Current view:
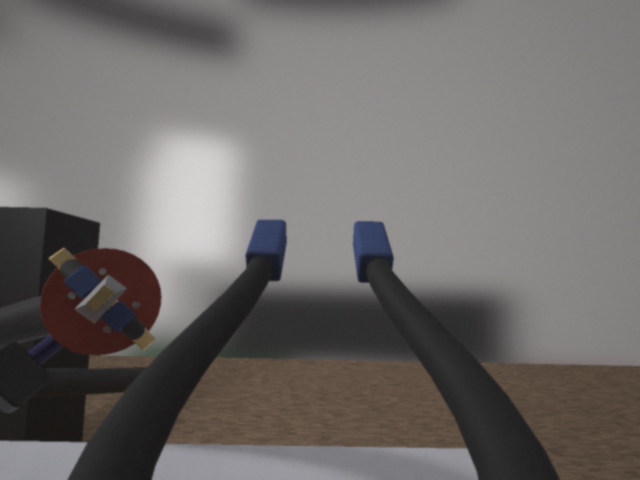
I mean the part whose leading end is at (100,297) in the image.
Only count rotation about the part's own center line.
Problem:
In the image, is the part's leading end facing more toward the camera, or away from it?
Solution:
Toward
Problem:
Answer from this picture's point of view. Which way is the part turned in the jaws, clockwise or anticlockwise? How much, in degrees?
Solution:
8 degrees anticlockwise
